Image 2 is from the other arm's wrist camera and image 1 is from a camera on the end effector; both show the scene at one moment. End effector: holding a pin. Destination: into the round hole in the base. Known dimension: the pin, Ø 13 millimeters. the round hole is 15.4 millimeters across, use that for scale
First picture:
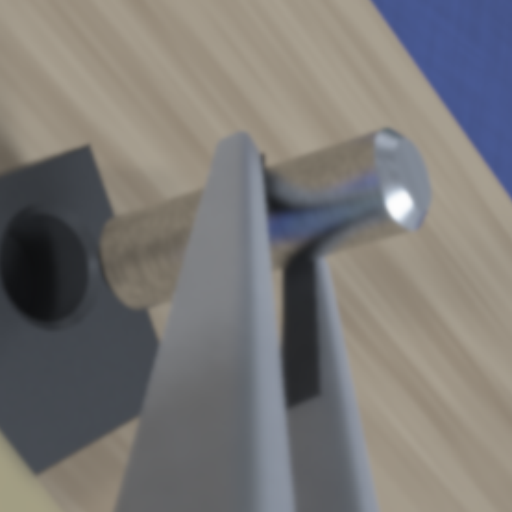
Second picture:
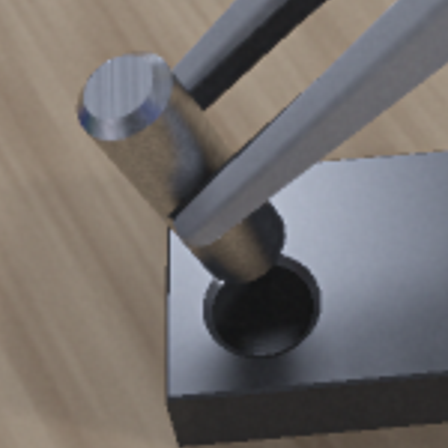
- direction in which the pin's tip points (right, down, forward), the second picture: [0.30, 0.58, 0.76]
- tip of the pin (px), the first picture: (120, 265)
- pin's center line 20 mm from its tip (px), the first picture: (245, 226)
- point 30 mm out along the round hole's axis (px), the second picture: (242, 194)
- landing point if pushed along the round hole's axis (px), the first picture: (60, 278)
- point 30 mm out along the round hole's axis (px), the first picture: (197, 234)
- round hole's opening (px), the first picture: (51, 266)
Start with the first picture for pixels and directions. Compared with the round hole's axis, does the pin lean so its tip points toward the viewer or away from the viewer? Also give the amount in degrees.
15 deg toward
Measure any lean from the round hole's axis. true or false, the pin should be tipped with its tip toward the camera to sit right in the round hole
false
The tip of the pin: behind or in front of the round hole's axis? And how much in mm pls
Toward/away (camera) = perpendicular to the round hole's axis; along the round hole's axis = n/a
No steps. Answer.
1.1 mm behind
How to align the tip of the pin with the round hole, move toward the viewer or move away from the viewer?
toward
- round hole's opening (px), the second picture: (262, 304)
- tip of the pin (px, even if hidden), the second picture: (248, 247)
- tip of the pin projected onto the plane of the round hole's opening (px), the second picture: (256, 292)
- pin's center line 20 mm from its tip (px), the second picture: (194, 181)
